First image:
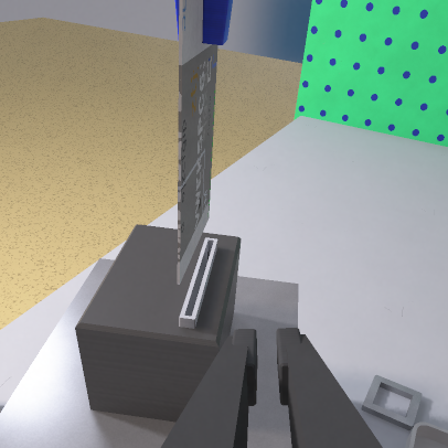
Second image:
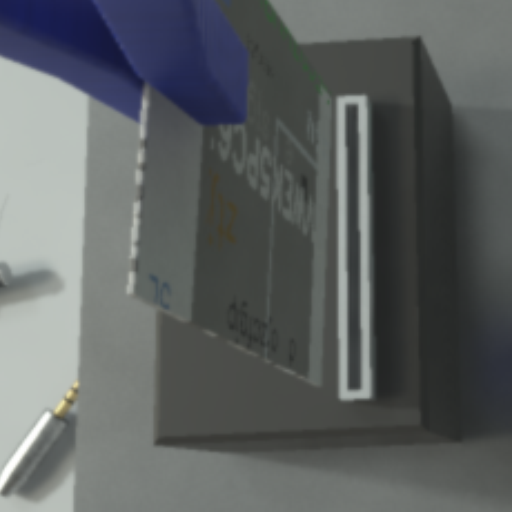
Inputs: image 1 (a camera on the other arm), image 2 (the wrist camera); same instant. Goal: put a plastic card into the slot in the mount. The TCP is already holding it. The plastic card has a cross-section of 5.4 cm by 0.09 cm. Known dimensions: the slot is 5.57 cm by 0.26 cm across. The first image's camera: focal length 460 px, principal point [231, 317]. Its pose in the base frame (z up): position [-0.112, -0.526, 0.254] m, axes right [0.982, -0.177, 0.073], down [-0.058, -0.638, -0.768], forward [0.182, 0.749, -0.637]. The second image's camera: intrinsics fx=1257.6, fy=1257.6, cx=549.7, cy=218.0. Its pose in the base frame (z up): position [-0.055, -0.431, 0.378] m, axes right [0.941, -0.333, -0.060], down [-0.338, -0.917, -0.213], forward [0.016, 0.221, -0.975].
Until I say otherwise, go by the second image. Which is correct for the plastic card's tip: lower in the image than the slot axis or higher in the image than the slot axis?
lower
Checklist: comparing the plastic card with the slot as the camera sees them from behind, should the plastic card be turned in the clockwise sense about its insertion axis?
No
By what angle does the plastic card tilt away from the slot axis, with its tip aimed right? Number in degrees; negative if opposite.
0
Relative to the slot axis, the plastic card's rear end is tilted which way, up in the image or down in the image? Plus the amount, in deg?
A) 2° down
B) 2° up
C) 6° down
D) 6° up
B
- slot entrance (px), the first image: [200, 273]
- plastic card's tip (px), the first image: [194, 247]
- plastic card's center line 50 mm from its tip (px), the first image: [199, 113]
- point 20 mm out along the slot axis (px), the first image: [202, 230]
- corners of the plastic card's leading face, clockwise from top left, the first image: [206, 219], [208, 219], [180, 282], [178, 282]
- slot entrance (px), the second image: [353, 243]
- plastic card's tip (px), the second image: [324, 236]
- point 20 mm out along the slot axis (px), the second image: [329, 221]
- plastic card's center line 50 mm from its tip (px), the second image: [242, 155]
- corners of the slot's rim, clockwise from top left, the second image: [345, 104], [358, 103], [361, 389], [347, 390]
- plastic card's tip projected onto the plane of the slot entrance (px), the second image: [340, 249]
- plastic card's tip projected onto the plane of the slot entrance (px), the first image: [194, 274]
